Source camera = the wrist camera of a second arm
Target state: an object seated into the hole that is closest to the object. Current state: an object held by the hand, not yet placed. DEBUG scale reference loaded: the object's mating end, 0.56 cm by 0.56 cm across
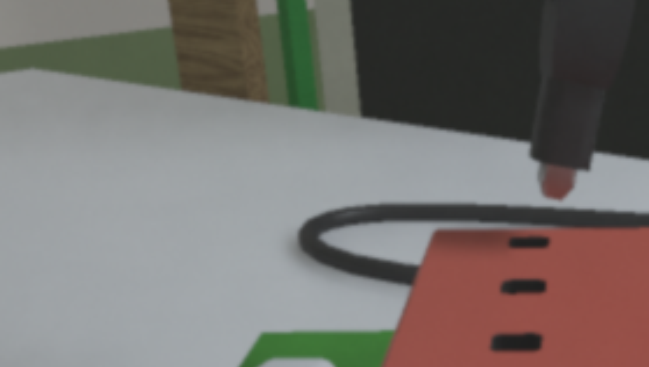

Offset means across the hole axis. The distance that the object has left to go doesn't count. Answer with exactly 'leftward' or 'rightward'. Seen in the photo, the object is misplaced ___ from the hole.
rightward

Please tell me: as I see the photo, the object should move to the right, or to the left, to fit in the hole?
To the left

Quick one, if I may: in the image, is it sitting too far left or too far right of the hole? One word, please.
right

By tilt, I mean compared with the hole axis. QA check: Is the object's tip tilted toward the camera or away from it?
The tip is tilted 9° toward the camera.

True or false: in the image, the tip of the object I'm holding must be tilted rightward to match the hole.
True
